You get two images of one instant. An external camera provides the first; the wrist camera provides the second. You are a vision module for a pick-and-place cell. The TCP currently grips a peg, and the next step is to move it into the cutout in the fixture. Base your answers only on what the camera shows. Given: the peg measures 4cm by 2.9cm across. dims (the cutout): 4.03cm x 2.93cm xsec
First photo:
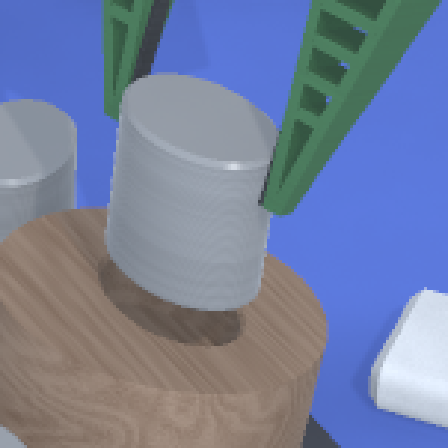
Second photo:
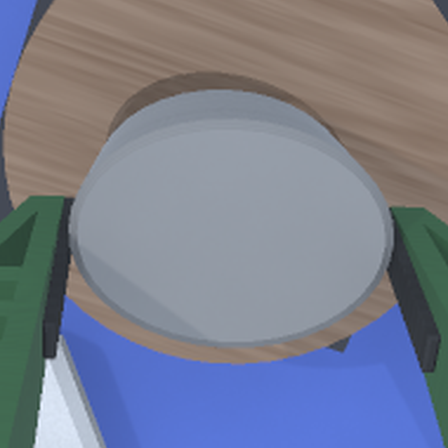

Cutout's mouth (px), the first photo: (170, 295)
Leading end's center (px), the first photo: (181, 263)
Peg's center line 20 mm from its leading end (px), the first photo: (191, 192)
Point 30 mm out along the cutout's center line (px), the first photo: (196, 181)
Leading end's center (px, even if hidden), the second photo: (221, 181)
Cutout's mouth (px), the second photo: (229, 168)
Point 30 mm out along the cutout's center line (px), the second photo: (238, 235)
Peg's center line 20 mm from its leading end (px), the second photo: (225, 205)
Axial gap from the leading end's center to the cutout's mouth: 9.7 mm
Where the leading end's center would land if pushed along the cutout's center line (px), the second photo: (219, 162)
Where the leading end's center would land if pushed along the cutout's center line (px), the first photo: (173, 300)
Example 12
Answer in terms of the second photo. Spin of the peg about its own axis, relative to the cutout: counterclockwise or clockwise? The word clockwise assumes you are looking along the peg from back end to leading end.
Counterclockwise
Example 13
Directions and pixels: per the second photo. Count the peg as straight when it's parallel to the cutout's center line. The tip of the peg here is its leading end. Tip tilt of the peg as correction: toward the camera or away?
As correction, the tip should be tilted 9° toward the camera.
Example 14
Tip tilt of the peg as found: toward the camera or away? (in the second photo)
As found, the tip is tilted 9° away from the camera.
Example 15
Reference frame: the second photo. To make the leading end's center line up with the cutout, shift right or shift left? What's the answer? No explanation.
Right
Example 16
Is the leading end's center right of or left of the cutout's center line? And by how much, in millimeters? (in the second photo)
1.5 mm left
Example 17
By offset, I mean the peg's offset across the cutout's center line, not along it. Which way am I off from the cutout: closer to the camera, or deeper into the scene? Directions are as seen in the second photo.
Closer to the camera.
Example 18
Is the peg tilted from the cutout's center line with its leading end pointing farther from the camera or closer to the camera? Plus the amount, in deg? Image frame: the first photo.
8 deg farther
